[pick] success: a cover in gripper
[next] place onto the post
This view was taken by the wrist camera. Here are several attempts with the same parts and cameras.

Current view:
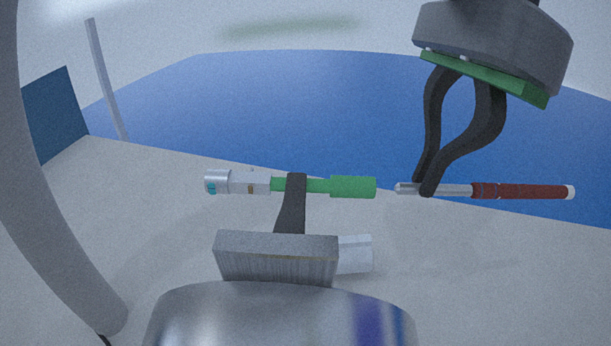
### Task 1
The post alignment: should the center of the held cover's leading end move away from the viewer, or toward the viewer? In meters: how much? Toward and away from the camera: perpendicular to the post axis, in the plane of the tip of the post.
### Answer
0.0000 m

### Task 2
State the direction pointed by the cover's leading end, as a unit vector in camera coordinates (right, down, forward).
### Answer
[1.00, 0.04, -0.01]

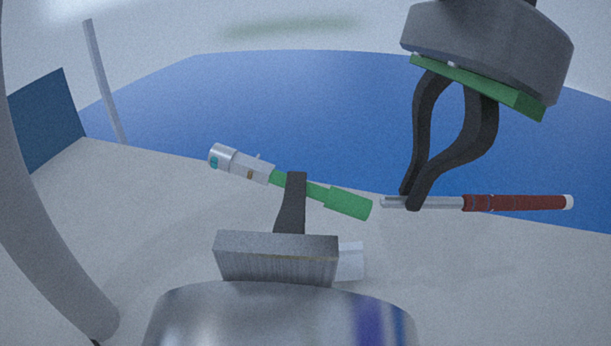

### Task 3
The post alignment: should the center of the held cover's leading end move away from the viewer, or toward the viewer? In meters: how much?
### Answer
toward, 0.0041 m

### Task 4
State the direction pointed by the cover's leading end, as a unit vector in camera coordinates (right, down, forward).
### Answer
[0.94, 0.34, -0.07]

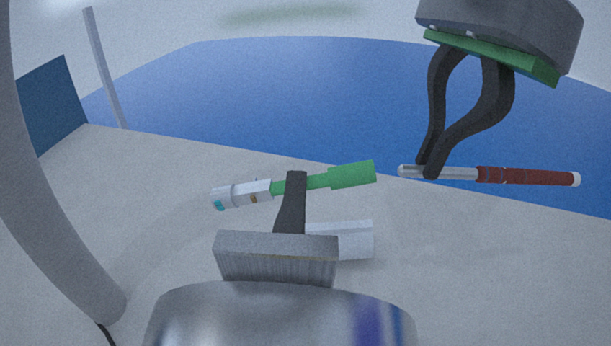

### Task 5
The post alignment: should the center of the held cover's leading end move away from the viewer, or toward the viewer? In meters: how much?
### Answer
away, 0.0017 m

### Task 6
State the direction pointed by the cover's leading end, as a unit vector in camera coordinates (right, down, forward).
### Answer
[0.96, -0.18, -0.20]

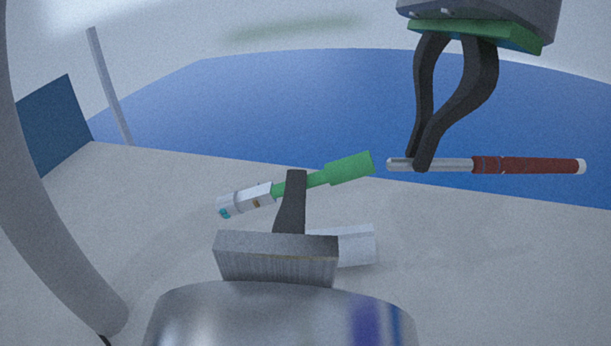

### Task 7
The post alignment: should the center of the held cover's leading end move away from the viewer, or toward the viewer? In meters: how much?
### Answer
toward, 0.0005 m

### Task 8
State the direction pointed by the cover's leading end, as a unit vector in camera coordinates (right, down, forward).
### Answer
[0.92, -0.29, -0.27]

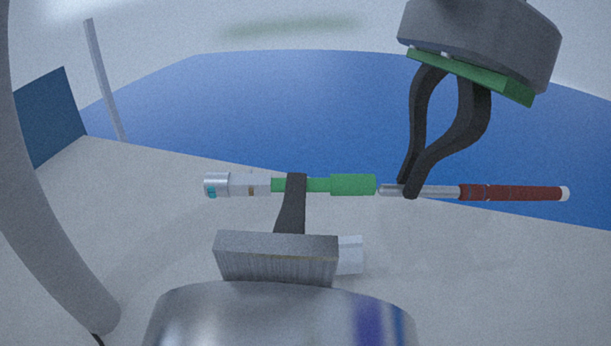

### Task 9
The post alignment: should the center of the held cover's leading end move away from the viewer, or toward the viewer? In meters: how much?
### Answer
toward, 0.0031 m

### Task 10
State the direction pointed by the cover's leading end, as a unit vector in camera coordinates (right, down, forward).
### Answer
[1.00, 0.00, 0.03]

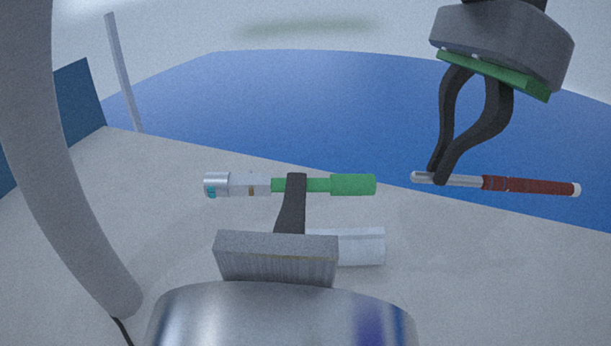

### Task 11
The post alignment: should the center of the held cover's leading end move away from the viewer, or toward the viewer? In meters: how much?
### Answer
away, 0.0071 m

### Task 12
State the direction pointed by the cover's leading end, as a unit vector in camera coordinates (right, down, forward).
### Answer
[1.00, 0.00, 0.04]

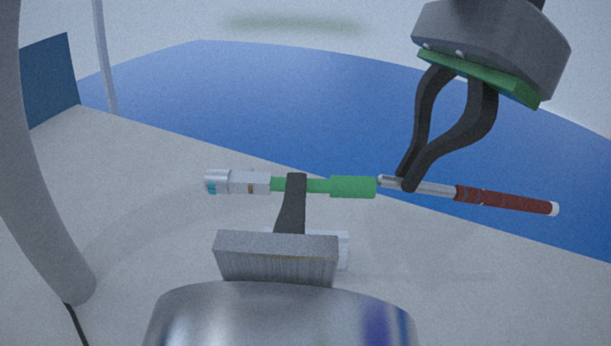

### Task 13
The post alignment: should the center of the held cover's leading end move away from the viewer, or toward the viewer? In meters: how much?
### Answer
toward, 0.0005 m

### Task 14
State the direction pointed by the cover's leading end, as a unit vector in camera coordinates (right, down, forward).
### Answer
[1.00, 0.04, -0.01]

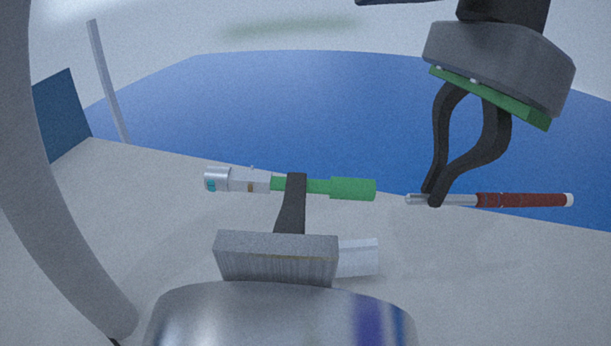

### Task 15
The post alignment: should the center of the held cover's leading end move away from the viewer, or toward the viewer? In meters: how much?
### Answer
away, 0.0071 m

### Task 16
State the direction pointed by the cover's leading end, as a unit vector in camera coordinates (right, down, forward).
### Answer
[1.00, 0.08, 0.00]
